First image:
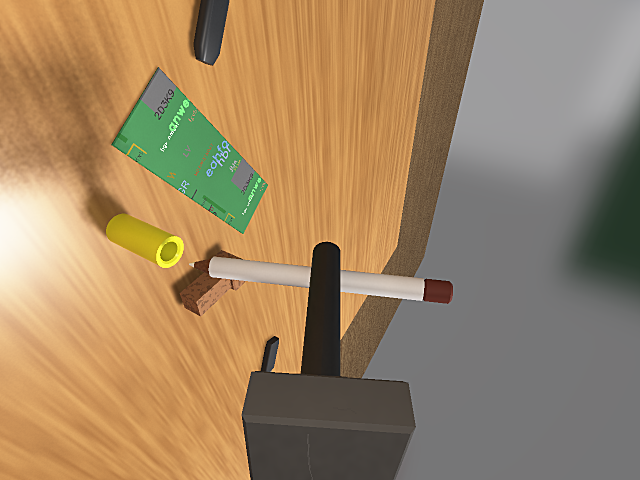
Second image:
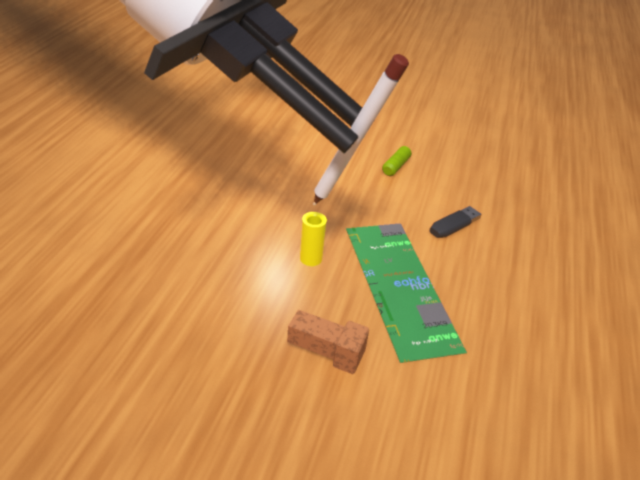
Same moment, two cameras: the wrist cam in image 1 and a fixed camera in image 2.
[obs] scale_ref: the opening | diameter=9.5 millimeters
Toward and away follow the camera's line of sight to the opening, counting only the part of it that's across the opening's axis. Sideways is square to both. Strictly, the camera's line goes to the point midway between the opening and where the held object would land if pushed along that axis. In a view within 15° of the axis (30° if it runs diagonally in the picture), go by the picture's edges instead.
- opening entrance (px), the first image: [170, 252]
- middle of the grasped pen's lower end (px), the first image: [189, 264]
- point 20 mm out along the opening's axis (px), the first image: [203, 268]
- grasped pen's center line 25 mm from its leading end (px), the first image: [244, 270]
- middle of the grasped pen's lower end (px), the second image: [314, 204]
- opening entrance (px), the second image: [314, 219]
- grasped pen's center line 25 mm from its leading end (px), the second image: [331, 176]
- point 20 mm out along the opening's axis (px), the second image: [316, 193]
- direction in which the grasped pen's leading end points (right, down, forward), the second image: [-0.40, 0.62, 0.68]
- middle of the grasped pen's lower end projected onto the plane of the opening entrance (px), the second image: [312, 219]
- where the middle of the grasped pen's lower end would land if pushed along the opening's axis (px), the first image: [169, 254]

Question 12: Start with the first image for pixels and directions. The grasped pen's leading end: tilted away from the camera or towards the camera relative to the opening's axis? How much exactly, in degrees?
10 degrees towards

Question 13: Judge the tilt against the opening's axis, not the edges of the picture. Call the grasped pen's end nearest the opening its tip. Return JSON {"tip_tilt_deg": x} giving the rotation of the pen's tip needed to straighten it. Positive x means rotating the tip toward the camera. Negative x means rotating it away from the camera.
{"tip_tilt_deg": -10}

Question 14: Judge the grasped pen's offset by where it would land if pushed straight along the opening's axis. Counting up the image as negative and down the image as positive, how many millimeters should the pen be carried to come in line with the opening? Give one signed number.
-1 mm

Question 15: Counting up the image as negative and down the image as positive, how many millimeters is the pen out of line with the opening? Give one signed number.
+1 mm

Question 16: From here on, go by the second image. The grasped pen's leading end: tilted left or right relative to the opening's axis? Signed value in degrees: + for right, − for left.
-20

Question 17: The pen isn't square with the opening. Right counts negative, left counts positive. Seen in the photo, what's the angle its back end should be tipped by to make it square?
20°
